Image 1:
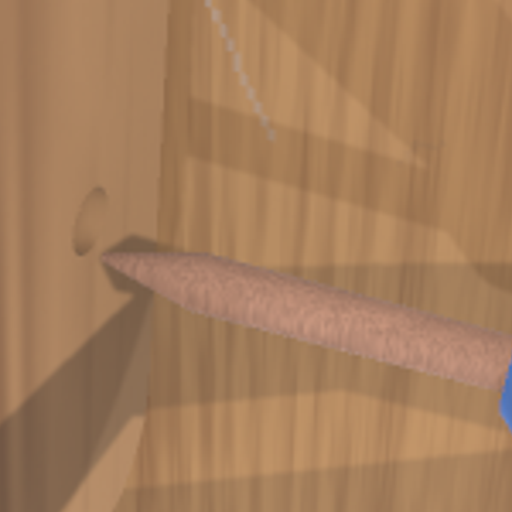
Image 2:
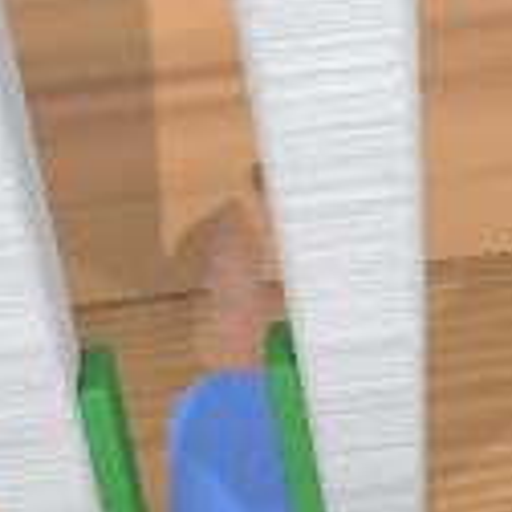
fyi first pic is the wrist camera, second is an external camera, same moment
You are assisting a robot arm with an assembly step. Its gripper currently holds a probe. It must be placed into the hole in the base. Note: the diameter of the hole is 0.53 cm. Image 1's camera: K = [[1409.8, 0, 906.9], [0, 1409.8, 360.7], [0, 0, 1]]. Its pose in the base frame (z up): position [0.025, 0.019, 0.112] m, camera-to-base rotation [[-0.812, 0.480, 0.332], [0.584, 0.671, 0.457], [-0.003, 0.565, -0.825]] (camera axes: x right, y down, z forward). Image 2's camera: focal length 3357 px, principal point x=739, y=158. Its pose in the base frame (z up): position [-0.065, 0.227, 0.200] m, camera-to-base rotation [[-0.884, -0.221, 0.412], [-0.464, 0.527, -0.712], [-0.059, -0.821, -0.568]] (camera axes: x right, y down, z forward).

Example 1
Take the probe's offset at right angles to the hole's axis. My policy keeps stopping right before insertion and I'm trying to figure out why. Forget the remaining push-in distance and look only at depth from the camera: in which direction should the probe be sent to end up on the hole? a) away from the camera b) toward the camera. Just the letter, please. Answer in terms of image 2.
b
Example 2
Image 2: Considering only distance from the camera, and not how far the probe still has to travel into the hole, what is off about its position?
It is too far from the camera
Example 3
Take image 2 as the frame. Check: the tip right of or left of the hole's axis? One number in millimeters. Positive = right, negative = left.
-4.0
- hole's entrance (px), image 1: x=90, y=221
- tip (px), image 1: x=103, y=256
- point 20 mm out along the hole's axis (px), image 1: x=368, y=298
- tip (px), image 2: x=235, y=201
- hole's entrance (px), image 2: x=277, y=178
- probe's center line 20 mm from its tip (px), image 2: x=237, y=331
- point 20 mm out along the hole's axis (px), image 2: x=281, y=305
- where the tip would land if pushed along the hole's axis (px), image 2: x=235, y=200
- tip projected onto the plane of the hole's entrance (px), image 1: x=101, y=256
